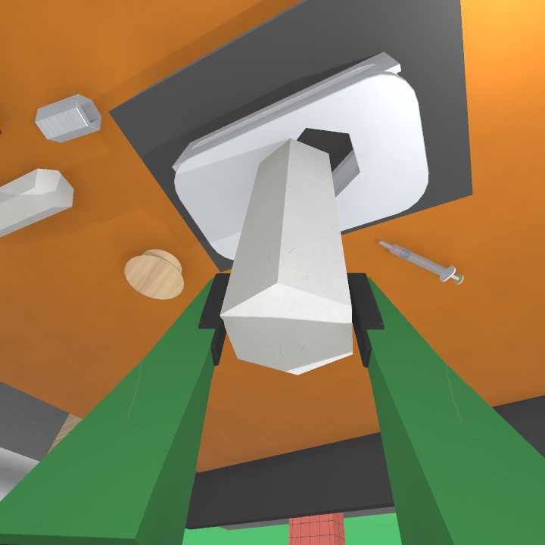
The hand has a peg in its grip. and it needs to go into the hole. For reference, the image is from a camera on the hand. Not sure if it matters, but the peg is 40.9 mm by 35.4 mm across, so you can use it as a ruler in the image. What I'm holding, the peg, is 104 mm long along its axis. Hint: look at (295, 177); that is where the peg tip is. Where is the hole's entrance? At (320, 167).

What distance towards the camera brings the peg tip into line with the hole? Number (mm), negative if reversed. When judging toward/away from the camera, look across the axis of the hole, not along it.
4.9

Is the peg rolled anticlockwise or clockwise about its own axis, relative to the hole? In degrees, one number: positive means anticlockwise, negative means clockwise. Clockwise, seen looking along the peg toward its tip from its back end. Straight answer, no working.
-14.2

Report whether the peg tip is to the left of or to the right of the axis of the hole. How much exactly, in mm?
Left, 12.6 mm

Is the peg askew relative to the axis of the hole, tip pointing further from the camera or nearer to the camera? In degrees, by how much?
0.0°
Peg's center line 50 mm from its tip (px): (293, 230)
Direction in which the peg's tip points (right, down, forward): [0.07, -0.65, 0.75]
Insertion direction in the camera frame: [0.07, -0.65, 0.75]
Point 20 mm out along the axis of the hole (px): (321, 184)
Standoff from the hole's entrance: 0.1 mm
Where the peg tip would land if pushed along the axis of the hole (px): (295, 177)
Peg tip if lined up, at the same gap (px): (320, 167)
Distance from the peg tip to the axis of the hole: 13.5 mm
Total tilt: 0.0°
